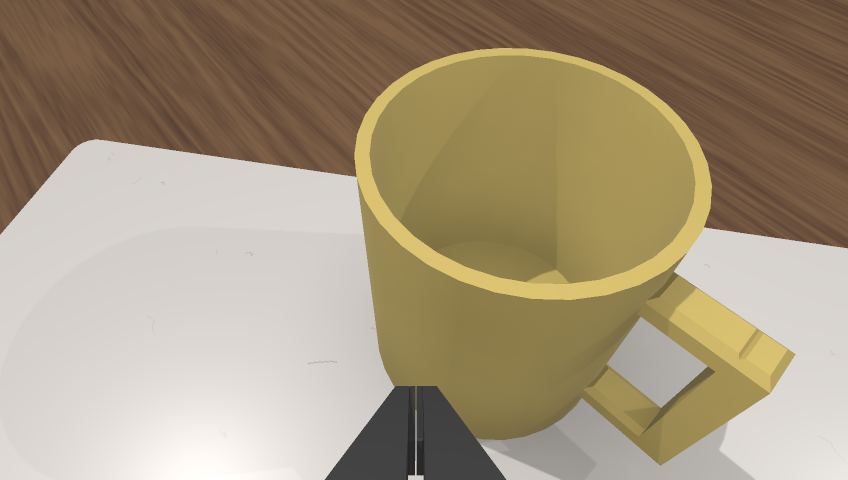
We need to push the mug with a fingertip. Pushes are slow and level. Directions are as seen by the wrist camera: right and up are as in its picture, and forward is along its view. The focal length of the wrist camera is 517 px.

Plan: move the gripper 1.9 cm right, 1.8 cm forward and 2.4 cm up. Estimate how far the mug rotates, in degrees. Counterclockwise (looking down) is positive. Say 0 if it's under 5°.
0
